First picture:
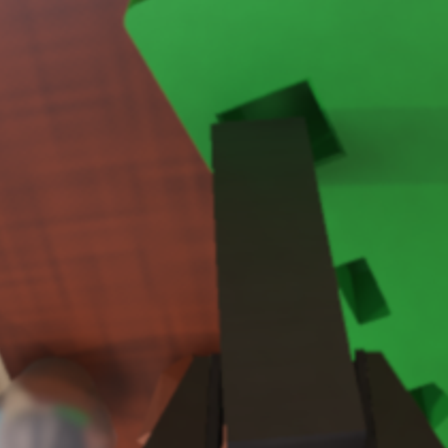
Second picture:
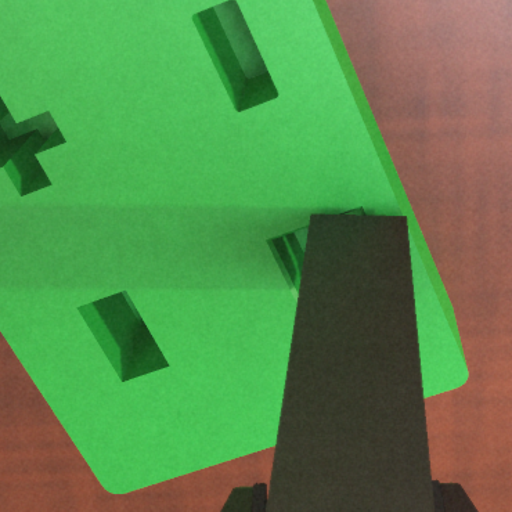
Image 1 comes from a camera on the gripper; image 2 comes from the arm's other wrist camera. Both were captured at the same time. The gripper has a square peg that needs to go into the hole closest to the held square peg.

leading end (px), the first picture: (258,158)
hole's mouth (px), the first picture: (282,135)
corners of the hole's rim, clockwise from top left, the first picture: (220,116), (307,81), (342,154), (259,185)
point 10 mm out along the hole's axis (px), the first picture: (284,161)
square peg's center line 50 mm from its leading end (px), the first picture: (279,334)
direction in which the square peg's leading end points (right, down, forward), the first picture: [-0.11, -0.75, 0.66]
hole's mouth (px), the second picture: (332,264)
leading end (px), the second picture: (358,257)
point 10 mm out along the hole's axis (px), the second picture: (332,294)
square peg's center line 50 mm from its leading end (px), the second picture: (352,449)
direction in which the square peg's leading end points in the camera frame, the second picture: [0.05, -0.33, 0.94]
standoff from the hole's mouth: 2.8 mm
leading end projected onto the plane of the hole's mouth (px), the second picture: (357,249)
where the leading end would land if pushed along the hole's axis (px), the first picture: (258,151)

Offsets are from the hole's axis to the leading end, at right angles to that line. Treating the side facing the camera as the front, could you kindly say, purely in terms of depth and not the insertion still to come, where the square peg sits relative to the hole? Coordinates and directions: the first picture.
Behind it

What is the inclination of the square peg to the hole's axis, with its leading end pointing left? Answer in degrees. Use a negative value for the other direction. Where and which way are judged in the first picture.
+3

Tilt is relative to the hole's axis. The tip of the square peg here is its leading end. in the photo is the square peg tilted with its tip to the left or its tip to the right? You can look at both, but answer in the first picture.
left

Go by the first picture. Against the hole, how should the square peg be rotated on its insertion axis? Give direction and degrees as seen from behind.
Anticlockwise 22°

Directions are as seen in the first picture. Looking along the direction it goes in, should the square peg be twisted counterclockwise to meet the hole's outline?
Yes.

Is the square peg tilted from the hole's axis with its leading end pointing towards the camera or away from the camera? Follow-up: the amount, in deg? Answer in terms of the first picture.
towards, 1°

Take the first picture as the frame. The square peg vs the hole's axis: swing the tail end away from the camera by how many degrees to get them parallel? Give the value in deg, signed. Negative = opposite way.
-1

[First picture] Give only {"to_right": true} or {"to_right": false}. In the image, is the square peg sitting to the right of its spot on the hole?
{"to_right": false}

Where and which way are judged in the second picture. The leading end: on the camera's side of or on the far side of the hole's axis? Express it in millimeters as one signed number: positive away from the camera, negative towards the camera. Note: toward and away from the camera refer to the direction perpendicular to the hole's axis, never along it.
-3.4

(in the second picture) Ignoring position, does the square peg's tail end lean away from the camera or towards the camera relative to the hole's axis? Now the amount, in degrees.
towards, 1°

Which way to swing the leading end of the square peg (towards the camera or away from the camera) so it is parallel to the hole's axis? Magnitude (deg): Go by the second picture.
towards, 1°
